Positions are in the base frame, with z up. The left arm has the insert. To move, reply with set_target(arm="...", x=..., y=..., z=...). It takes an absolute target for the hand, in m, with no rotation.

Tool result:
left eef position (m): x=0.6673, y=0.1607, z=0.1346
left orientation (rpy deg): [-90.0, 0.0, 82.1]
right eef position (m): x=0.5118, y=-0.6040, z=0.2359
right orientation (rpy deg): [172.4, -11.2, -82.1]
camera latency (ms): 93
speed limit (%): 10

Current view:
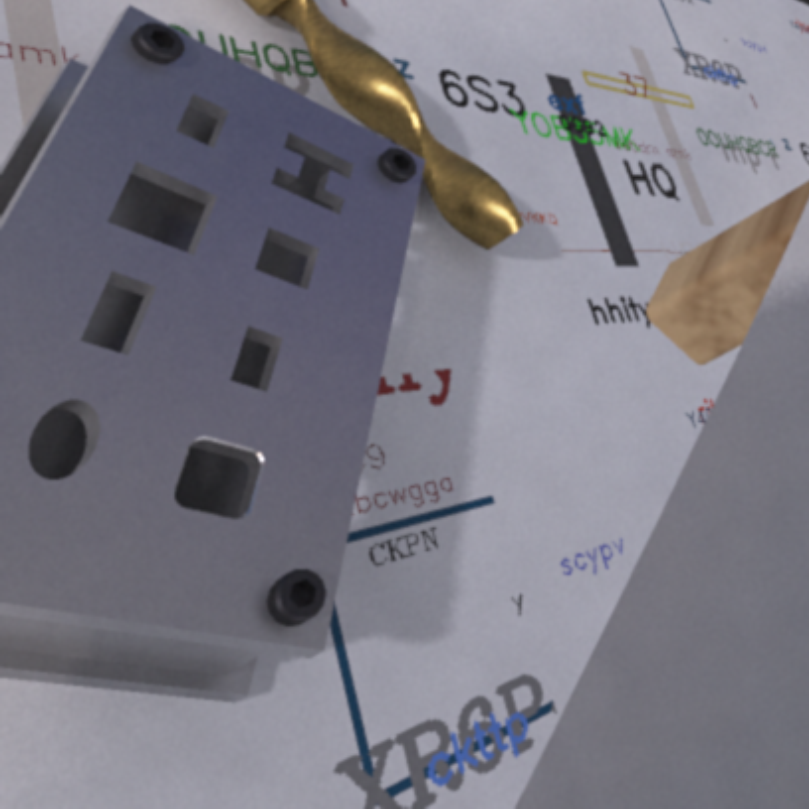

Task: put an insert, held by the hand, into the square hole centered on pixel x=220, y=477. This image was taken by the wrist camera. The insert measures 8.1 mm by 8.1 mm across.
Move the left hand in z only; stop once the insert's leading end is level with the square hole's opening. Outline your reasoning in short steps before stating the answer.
Now at x=0.6673, y=0.1607, z=0.1346
Move by x=0.0000, y=0.0000, z=-0.0823
x: 0.6673 + 0.0000 = 0.6673
y: 0.1607 + 0.0000 = 0.1607
z: 0.1346 - 0.0823 = 0.0523
=> set_target(arm="left", x=0.6673, y=0.1607, z=0.0523)
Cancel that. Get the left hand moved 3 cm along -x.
set_target(arm="left", x=0.6373, y=0.1607, z=0.1346)
